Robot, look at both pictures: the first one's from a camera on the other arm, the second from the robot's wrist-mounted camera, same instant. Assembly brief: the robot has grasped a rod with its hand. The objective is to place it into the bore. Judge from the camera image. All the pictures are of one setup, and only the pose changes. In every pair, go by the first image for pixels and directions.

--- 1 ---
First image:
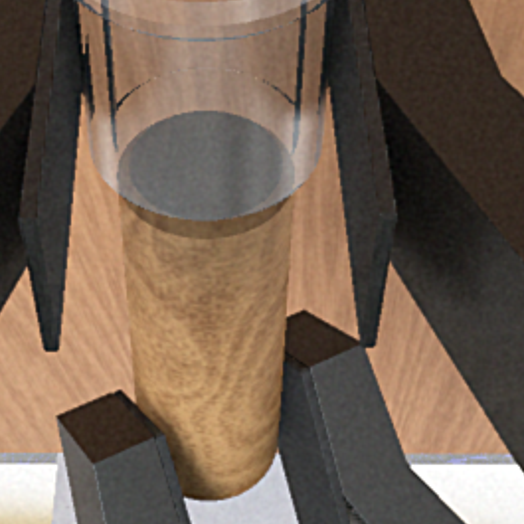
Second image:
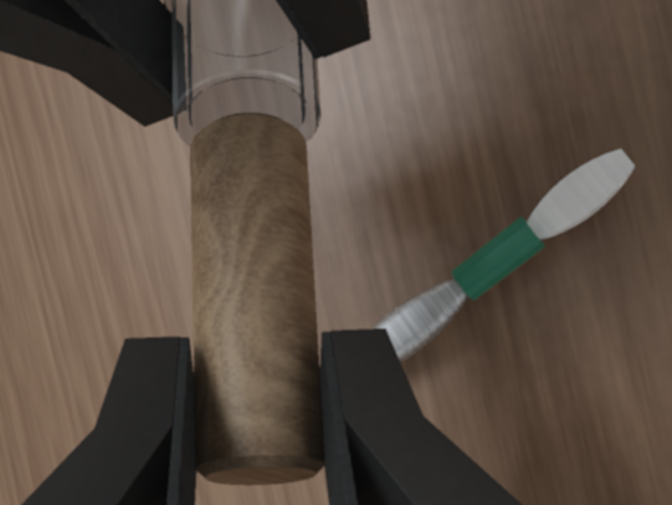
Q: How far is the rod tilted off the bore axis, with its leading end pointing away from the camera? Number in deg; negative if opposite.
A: 0
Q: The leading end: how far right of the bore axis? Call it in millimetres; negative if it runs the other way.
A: 0.0
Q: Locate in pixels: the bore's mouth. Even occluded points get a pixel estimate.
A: [205, 135]
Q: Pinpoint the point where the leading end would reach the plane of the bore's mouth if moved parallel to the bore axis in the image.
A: [205, 135]
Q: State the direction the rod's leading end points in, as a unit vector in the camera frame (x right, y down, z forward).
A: [-0.01, -0.73, -0.69]
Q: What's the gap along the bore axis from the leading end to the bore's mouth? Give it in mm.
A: 4.0 mm

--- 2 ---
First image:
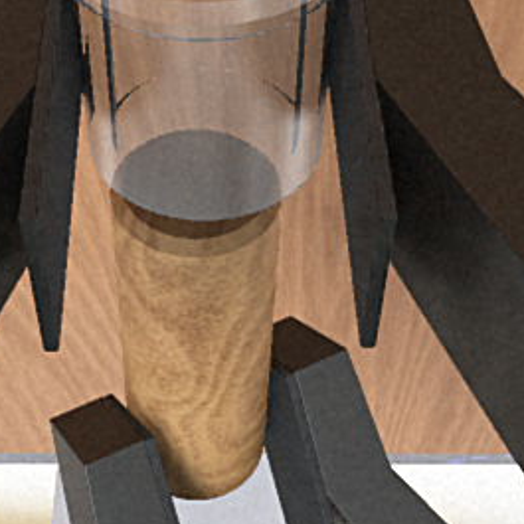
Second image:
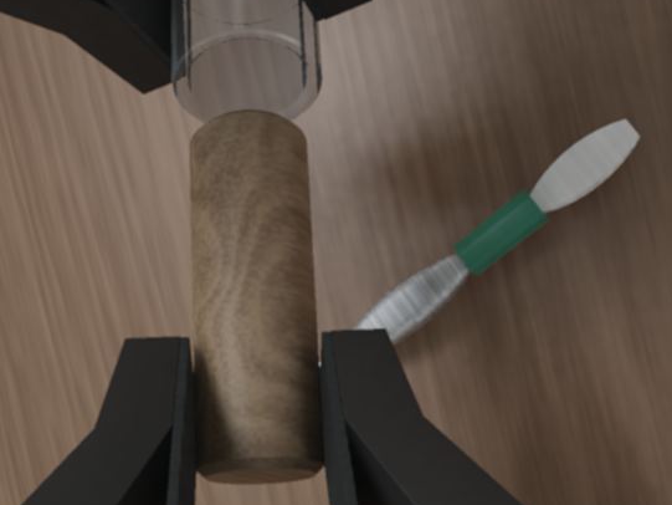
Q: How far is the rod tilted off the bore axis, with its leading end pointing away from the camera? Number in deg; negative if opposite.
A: -1
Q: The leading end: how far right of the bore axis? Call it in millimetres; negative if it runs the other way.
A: -1.1
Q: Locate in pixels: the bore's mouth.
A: [205, 135]
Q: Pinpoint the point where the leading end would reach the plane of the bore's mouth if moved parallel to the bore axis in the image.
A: [195, 125]
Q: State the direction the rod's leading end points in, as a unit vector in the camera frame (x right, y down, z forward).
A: [0.00, -0.71, -0.70]
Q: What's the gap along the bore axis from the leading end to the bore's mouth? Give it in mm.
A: 8.6 mm

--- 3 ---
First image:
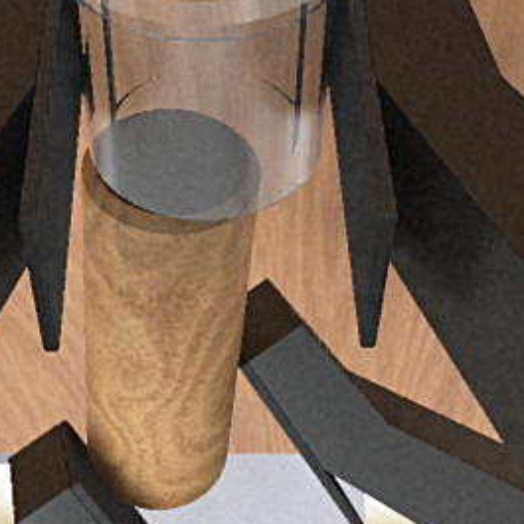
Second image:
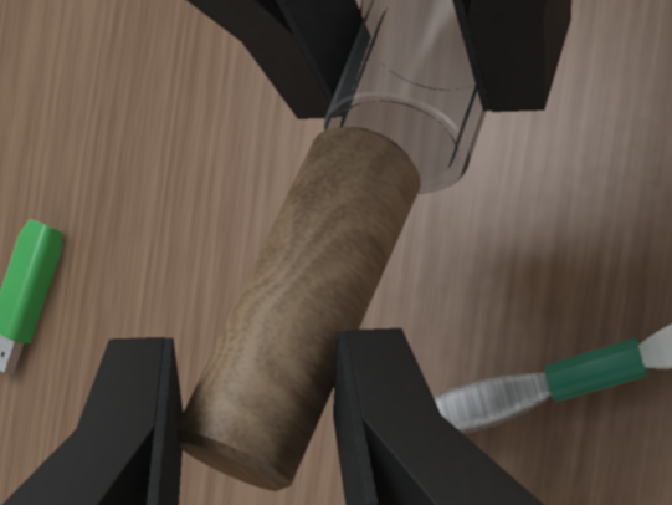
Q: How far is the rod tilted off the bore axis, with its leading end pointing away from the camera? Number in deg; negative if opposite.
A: 2
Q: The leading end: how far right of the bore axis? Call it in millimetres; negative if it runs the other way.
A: -3.6
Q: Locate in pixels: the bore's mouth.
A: [205, 135]
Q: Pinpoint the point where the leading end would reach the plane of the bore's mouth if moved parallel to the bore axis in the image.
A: [171, 138]
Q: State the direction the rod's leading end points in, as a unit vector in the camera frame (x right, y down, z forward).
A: [0.05, -0.74, -0.67]
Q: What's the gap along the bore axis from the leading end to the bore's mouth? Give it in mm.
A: 3.0 mm

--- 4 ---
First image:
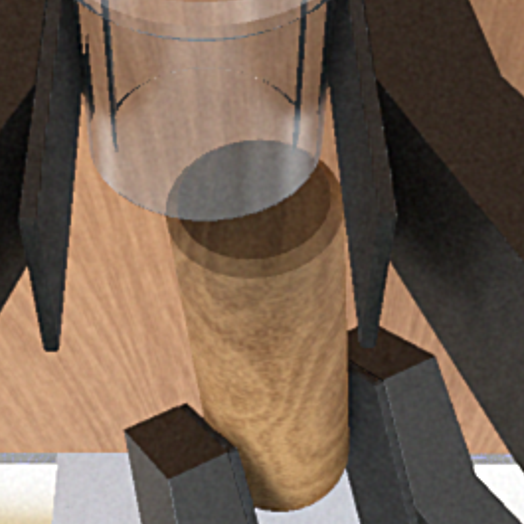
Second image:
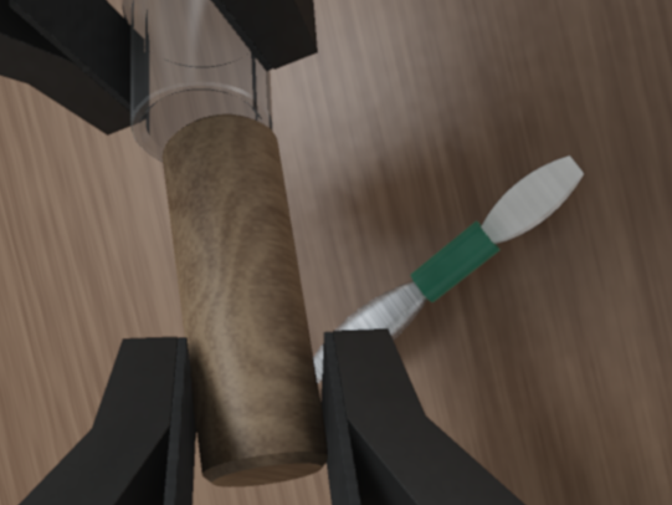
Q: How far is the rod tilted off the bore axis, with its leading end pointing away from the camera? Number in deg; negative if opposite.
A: -3
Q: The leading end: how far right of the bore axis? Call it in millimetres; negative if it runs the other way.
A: 5.1
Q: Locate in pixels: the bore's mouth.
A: [205, 135]
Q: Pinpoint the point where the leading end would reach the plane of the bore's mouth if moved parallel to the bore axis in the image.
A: [254, 155]
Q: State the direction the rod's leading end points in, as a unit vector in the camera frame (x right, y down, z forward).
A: [-0.10, -0.69, -0.72]
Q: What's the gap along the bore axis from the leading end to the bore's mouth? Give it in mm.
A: 6.3 mm

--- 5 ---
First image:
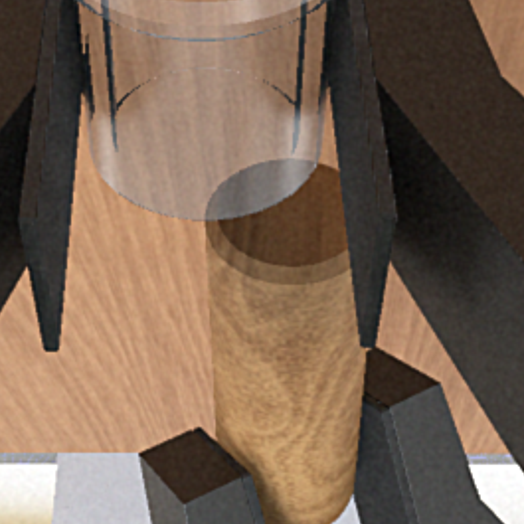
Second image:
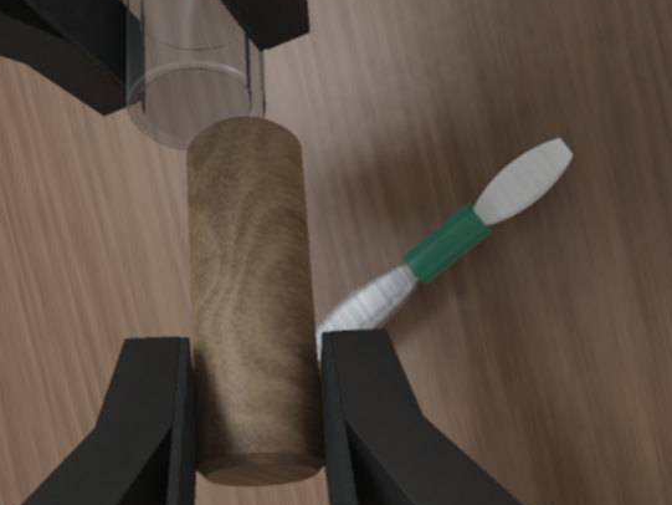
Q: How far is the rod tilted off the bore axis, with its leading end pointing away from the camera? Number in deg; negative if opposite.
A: 1
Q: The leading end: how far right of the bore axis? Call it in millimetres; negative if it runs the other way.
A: 9.3
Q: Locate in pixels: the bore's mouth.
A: [205, 135]
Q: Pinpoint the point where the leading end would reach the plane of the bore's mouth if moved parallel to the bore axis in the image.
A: [295, 138]
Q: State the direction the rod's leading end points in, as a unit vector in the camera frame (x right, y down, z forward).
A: [-0.04, -0.74, -0.67]
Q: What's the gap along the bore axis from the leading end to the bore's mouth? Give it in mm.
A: 11.0 mm
